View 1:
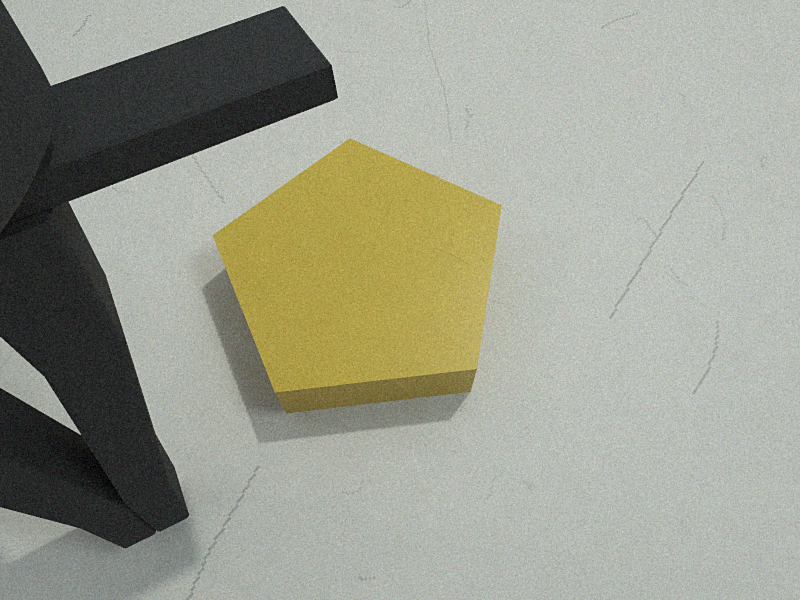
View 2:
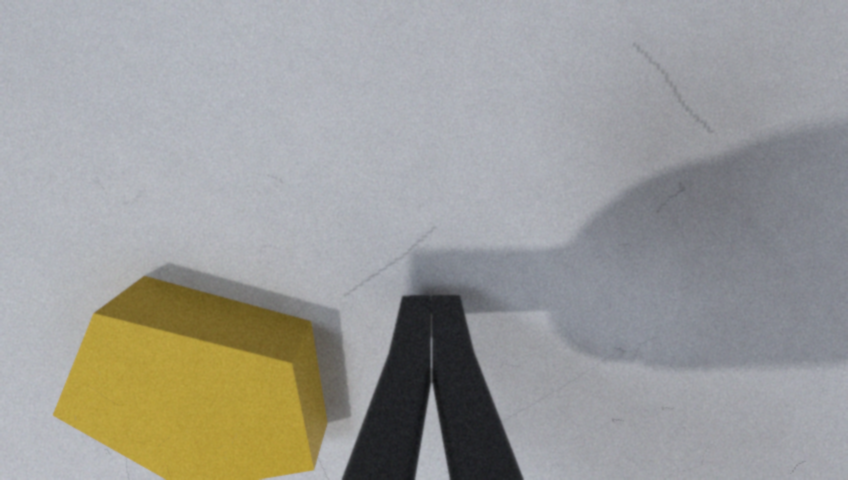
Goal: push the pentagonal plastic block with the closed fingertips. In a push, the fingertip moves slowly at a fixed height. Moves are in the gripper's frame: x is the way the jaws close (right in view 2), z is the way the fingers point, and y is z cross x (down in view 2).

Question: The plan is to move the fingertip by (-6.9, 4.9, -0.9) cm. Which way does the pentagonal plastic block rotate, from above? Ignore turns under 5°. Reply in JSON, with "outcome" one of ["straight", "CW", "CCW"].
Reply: {"outcome": "CW"}
